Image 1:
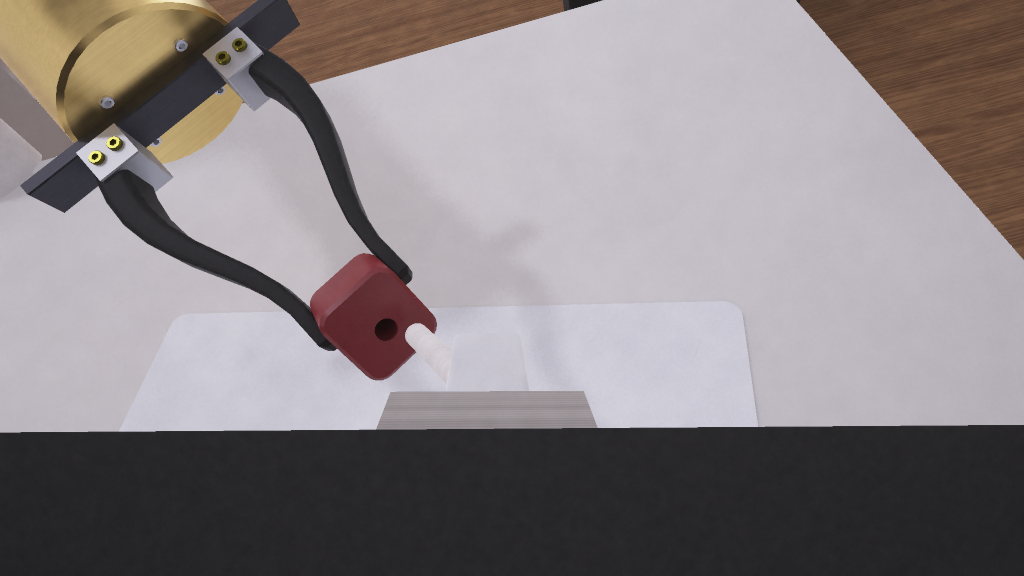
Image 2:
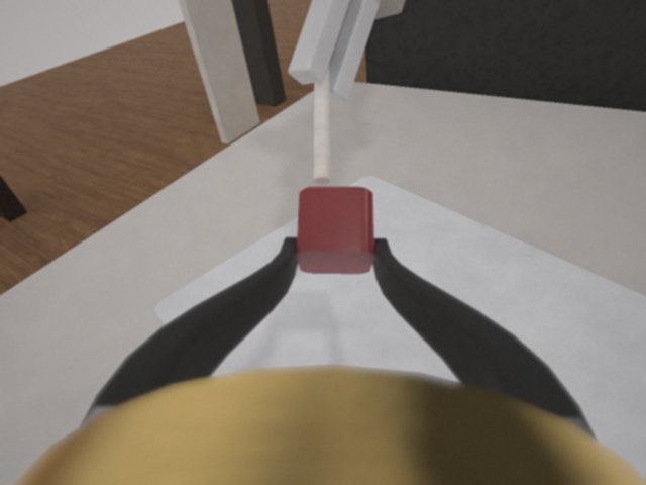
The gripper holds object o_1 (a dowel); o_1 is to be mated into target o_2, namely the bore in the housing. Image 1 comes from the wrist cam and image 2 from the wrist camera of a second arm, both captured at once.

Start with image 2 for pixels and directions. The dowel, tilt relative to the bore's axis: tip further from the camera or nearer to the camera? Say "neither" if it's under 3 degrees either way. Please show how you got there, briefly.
Tip at [321, 180]
50 mm back along its center line: [321, 87]
If it were straight, that would be at [324, 87]
The difference has a component of 0.9 px nearer to the camera
At about 1.45 px/mm, that's 0.9 / 1.45 = 0.6 mm
Its back end leans asin(0.6 / 50) = 1° that way, so its tip points further from the camera
Final answer: neither
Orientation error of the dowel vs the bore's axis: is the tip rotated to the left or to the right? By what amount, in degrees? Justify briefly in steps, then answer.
Tip at [321, 180]
50 mm back along its center line: [321, 87]
If it were straight, that would be at [324, 87]
The difference has a component of 2.1 px to the left
At about 2.08 px/mm, that's 2.1 / 2.08 = 1.0 mm
Its back end leans asin(1.0 / 50) = 1° that way, so its tip points to the right
Final answer: right, 1 degree
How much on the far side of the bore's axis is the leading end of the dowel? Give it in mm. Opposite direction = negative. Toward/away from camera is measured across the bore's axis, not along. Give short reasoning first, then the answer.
Image 2: tip at [321, 180], bore at [335, 204]
Image 1: tip at [416, 334], bore at [386, 329]
Let g be the gap along the axis, d the offset away from image 2's camera, and s the offset to the right in image 2
s ≈ -5.9 mm
In image 2 it looks 10.3 mm out along the axis: 0.91 g - 0.42 d - 0.01 s = 10.3
In image 1 it looks 6.8 mm out along the axis: 0.37 g + 0.92 d + 0.12 s = 6.8
Solving: g = 12.7 mm, d = 3.1 mm
Final answer: 3.1
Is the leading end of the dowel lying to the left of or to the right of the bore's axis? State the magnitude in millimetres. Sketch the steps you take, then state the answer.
Tip at [321, 180], bore at [335, 204]
Gap along the axis ≈ 12.7 mm
Pushed straight in, it lands at [321, 207]
Its miss has a component of 13.8 px to the left
Scale that way ≈ 2.35 px/mm
Offset = 13.8 / 2.35 = 5.9 mm
Final answer: left, 5.9 mm
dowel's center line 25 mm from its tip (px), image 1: [442, 360]
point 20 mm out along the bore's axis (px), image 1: [402, 349]
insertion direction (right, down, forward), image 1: [-0.41, -0.23, 0.88]
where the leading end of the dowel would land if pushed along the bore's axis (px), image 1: [405, 323]
